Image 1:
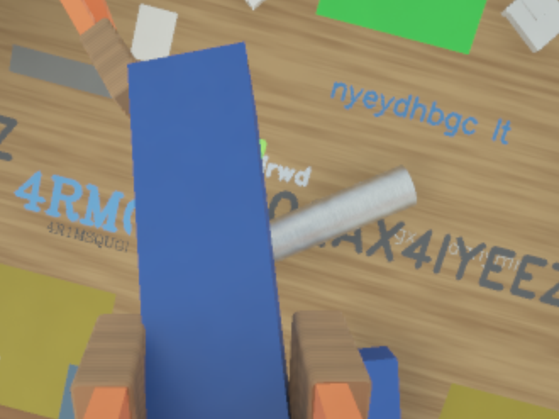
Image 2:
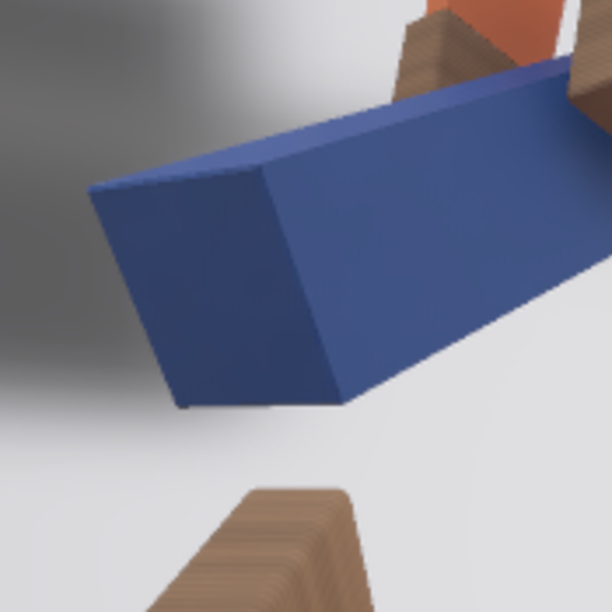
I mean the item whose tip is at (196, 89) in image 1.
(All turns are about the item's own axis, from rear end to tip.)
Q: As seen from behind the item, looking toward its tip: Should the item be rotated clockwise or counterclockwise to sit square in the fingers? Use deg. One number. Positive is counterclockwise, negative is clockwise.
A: -9
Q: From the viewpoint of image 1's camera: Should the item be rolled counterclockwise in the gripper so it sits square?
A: no
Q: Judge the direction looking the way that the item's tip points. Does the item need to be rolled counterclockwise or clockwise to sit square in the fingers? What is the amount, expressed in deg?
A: clockwise, 9°
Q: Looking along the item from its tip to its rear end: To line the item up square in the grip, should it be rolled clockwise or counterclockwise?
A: counterclockwise
